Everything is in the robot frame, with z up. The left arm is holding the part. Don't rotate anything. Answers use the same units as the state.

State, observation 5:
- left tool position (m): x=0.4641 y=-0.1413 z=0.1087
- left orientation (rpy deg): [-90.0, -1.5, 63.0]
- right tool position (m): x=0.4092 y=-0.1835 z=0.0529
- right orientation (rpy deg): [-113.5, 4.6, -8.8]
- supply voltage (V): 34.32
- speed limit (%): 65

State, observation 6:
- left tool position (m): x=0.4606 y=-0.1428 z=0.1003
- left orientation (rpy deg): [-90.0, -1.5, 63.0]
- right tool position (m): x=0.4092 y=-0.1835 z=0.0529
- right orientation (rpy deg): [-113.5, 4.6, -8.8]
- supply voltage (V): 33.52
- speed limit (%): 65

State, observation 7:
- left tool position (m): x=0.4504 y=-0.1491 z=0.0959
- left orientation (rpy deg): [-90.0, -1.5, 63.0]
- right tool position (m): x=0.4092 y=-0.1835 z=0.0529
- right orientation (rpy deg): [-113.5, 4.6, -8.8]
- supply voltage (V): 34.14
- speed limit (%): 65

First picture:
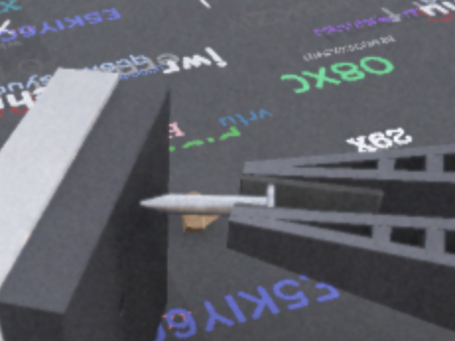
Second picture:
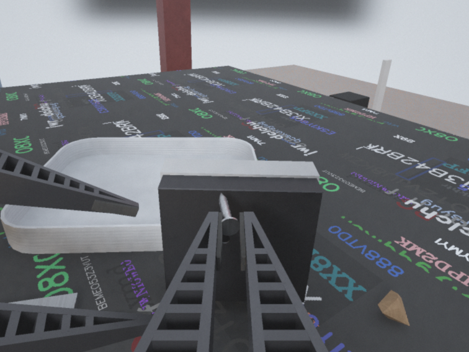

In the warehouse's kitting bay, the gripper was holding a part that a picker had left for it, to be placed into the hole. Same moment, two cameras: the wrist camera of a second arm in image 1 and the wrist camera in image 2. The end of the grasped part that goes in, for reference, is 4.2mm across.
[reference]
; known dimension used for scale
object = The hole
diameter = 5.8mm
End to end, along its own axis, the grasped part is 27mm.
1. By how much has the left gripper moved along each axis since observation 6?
x=-0.0102 y=-0.0063 z=-0.0044
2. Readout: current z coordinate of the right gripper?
0.0529
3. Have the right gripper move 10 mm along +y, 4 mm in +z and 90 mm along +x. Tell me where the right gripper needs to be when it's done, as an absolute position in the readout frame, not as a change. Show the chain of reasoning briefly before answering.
Now at x=0.4092 y=-0.1835 z=0.0529
Move by x=0.0900 y=0.0100 z=0.0040
x: 0.4092 + 0.0900 = 0.4992
y: -0.1835 + 0.0100 = -0.1735
z: 0.0529 + 0.0040 = 0.0569
=> x=0.4992 y=-0.1735 z=0.0569
